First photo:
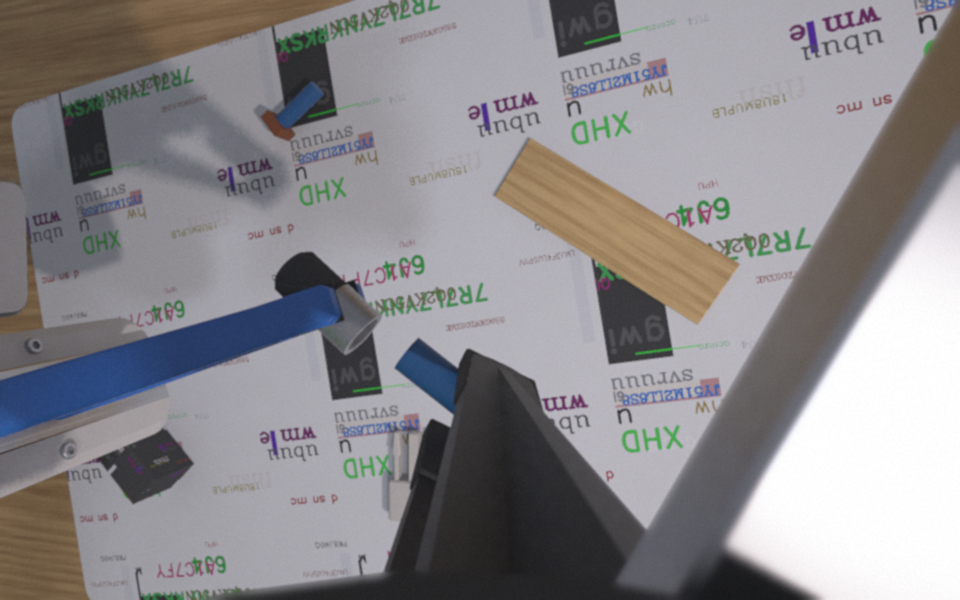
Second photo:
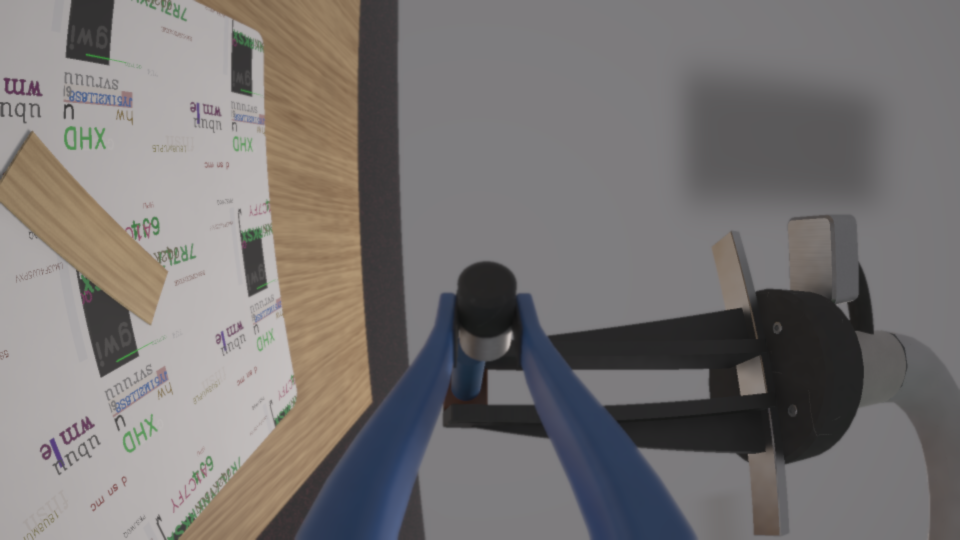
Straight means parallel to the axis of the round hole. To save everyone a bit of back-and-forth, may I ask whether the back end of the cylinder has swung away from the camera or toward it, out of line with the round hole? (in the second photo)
Away

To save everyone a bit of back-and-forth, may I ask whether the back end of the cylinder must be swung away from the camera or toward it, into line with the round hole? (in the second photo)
Toward

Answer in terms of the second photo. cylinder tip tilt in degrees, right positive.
2.9

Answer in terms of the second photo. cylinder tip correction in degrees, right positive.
-2.9

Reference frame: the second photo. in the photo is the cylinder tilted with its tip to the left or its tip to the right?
right

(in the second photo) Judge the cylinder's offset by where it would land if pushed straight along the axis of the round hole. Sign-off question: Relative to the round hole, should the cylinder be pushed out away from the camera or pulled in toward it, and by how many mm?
In toward the camera, 2.6 mm

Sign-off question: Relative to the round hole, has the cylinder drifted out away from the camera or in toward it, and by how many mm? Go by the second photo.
Out away from the camera, 2.6 mm

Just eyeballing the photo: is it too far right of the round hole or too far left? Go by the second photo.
It's too far left.

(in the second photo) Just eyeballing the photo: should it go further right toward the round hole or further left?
It should go further right.

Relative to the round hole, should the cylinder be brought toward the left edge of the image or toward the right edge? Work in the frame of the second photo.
It should be brought toward the right edge.
